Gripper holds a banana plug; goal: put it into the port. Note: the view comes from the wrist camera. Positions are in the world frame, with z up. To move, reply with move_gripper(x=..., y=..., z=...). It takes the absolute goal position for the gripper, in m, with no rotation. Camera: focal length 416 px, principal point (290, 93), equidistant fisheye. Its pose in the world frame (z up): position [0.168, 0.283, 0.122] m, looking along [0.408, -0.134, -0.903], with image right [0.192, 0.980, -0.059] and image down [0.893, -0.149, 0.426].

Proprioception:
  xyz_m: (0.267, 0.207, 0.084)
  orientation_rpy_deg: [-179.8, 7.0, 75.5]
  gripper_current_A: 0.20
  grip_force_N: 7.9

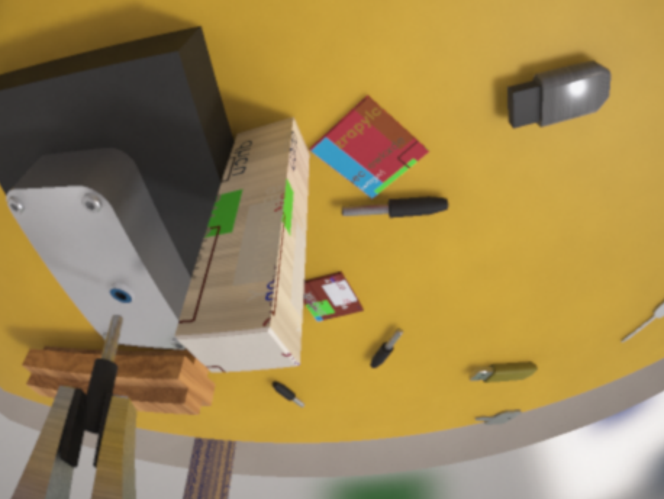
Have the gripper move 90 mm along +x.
move_gripper(x=0.357, y=0.207, z=0.084)
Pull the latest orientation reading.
[-179.8, 7.0, 75.5]
